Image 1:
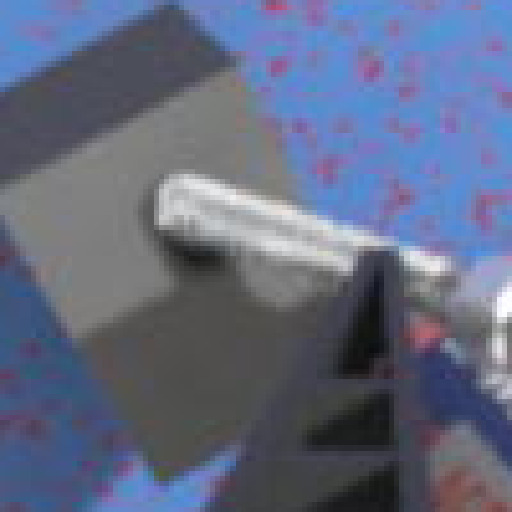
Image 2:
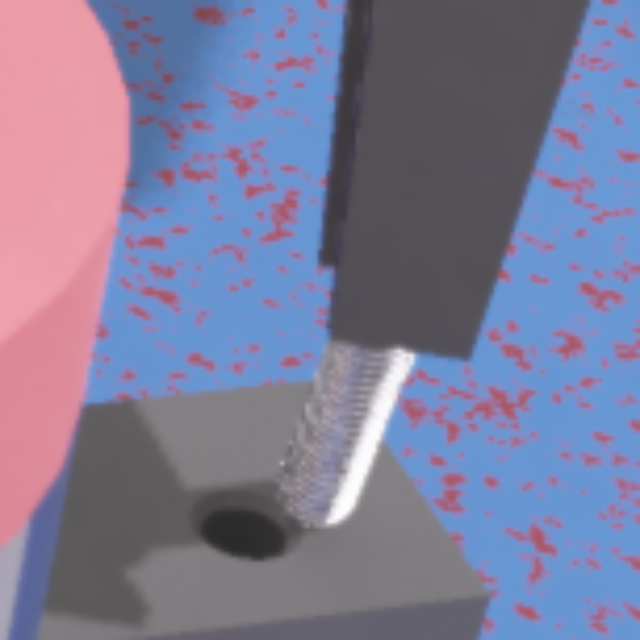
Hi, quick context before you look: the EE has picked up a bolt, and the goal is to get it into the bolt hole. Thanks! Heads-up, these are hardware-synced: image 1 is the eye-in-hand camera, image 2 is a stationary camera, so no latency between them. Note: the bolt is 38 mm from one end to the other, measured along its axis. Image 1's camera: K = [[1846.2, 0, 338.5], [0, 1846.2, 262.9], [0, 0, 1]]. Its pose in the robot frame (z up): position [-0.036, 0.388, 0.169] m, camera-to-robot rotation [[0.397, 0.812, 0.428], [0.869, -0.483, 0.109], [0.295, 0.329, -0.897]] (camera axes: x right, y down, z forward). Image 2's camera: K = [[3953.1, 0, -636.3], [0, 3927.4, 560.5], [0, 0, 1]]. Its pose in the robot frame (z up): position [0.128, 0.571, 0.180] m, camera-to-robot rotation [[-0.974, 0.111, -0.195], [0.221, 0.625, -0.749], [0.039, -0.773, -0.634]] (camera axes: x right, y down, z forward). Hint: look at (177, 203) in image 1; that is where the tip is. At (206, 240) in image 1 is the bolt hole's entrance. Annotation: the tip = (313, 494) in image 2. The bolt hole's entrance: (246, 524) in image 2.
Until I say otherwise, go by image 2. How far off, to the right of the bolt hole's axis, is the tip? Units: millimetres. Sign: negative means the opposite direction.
+4
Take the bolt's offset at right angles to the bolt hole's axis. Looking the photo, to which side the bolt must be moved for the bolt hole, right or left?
Left
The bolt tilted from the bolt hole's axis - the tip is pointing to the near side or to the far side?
Far side
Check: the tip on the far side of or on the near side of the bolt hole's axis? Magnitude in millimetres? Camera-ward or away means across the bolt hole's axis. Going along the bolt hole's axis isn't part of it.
Far side, 3 mm
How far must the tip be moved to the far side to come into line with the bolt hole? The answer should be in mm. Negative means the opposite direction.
-3
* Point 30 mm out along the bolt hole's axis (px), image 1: (305, 378)
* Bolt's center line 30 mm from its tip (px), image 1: (450, 296)
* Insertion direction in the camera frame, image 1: [-0.30, -0.33, 0.90]
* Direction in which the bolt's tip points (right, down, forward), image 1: [-0.71, -0.24, 0.66]
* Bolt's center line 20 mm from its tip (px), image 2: (367, 355)
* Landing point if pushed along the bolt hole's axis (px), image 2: (309, 509)
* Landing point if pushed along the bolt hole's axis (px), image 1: (174, 199)
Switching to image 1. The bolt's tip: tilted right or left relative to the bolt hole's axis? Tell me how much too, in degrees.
Left, 28 degrees
